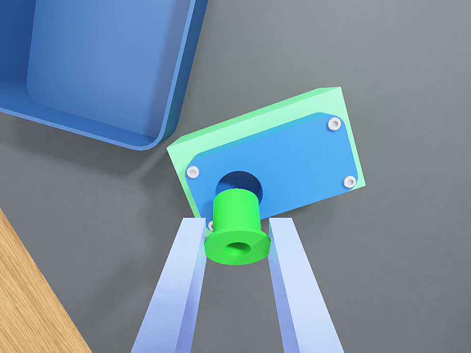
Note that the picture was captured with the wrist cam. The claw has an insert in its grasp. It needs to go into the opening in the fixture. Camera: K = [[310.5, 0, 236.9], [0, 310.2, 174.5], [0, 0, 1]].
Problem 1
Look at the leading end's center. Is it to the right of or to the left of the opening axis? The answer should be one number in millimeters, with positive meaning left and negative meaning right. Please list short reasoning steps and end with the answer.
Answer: Leading end at [235, 203], opening at [239, 193]
Gap along the axis ≈ 8.2 mm
Pushed straight in, it lands at [235, 198]
Its miss has a component of 3.2 px left
Scale that way ≈ 1.82 px/mm
Offset = 3.2 / 1.82 = 1.8 mm
Answer: +1.8
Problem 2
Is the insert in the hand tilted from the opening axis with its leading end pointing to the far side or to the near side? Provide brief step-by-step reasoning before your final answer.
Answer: If it were straight, the insert would be seen about 20° from end-on
It's seen about 53° from end-on
Its tail end leans 53 - 20 = 33° to the far side, so its leading end points to the near side
Answer: Near side
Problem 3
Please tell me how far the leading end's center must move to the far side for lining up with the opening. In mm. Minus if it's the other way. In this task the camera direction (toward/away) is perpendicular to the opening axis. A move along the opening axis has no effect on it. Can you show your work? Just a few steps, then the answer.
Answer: Leading end at [235, 203], opening at [239, 193]
Gap along the axis ≈ 8.2 mm
Pushed straight in, it lands at [235, 198]
Its miss has a component of 4.2 px to the far side
Scale that way ≈ 1.72 px/mm
Offset = 4.2 / 1.72 = 2.4 mm
Answer: -2.4
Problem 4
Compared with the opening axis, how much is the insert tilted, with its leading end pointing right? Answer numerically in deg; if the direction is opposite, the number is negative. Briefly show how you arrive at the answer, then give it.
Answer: Leading end at [235, 203]
20 mm back along its center line: [237, 236]
If it were straight, that would be at [235, 217]
The difference has a component of 1.3 px right
At about 2.11 px/mm, that's 1.3 / 2.11 = 0.6 mm
Its tail end leans asin(0.6 / 20) = 2° that way, so its leading end points left
Answer: -2
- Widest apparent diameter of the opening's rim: 47 px
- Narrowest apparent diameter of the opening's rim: 45 px
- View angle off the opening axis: 18°
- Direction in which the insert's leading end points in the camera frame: [-0.03, -0.73, 0.68]
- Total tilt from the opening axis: 33°
